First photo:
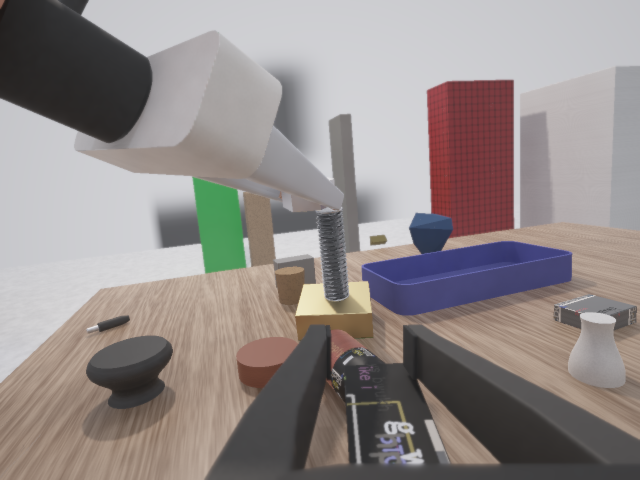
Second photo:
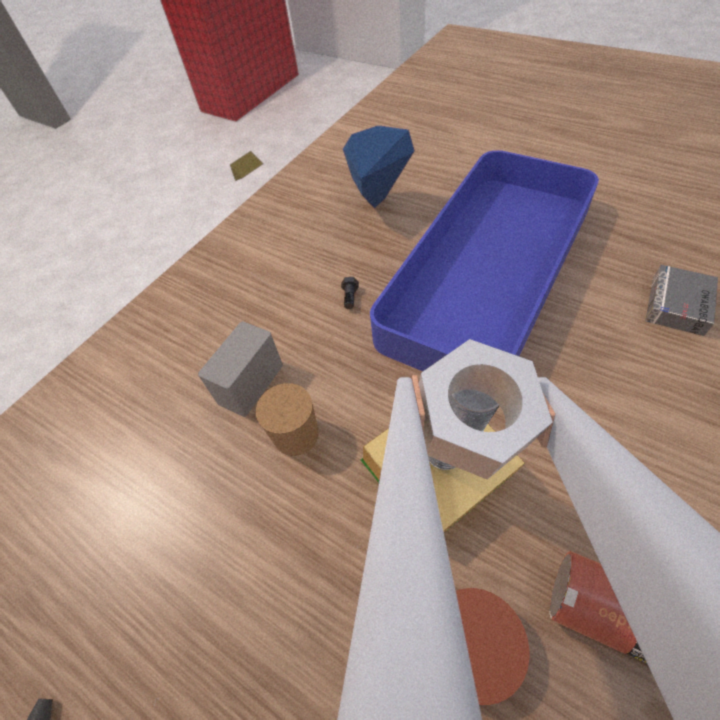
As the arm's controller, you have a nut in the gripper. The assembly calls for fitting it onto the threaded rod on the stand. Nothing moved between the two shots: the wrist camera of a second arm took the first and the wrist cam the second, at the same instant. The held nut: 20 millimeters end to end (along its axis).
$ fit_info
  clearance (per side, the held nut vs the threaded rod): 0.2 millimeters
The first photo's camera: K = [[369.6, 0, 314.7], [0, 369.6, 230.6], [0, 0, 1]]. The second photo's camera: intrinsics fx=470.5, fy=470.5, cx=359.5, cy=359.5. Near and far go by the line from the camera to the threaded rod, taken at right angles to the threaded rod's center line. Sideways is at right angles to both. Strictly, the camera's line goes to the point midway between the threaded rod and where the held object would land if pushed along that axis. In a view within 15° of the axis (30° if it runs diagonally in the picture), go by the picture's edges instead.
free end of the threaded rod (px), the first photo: (328, 208)
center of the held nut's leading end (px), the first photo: (309, 205)
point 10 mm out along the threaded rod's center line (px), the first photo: (327, 197)
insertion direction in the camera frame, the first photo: [0.10, 0.95, 0.30]
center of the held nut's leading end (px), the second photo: (472, 419)
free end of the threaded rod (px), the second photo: (477, 383)
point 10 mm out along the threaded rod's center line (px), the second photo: (483, 372)
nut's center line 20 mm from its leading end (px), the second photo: (484, 397)
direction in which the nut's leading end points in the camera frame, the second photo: [0.00, 0.48, 0.88]
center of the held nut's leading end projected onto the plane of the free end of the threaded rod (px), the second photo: (468, 426)
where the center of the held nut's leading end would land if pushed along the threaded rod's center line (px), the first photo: (310, 212)
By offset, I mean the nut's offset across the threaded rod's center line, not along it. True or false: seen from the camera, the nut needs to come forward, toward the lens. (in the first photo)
False
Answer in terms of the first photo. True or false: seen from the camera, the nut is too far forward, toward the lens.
True
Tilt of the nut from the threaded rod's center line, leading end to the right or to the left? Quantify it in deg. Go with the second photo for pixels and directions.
0°
